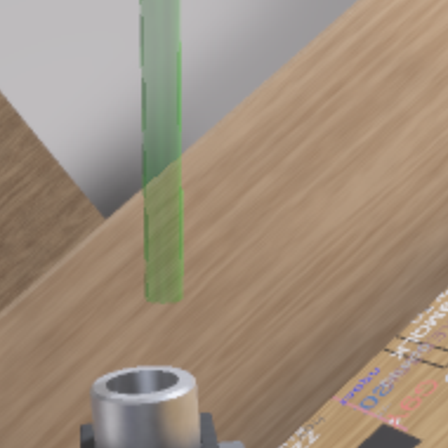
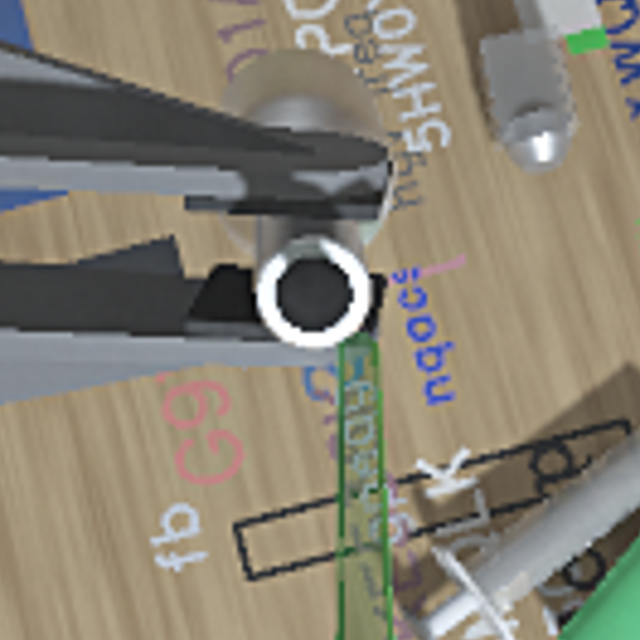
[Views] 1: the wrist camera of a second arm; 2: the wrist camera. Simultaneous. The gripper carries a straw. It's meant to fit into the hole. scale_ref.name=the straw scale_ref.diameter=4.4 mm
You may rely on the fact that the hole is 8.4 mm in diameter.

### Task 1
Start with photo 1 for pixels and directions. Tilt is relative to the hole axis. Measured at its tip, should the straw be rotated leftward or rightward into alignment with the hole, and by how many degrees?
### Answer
Rightward, 4°

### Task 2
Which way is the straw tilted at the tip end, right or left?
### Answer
Left

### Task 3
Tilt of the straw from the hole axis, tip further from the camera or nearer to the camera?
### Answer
further

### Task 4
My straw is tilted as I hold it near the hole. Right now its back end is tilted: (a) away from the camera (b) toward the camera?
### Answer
b

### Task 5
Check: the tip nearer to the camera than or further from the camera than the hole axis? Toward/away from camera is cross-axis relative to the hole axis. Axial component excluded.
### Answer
further

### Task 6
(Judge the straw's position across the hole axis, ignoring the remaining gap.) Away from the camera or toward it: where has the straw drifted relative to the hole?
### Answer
Away from it
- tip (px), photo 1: [164, 298]
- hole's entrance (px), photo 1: [142, 381]
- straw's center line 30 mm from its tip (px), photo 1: [160, 29]
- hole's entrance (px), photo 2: [313, 294]
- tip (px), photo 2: [358, 352]
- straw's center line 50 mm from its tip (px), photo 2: [364, 600]
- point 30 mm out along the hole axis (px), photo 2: [323, 391]
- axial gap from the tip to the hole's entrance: 8 mm
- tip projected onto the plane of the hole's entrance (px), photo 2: [354, 327]
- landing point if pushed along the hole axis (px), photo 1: [170, 367]

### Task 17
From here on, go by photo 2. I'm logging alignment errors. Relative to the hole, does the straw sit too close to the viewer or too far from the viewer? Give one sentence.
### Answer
It sits too far from the viewer.

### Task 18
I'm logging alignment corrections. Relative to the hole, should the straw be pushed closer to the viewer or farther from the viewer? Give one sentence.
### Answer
It should be pushed closer to the viewer.
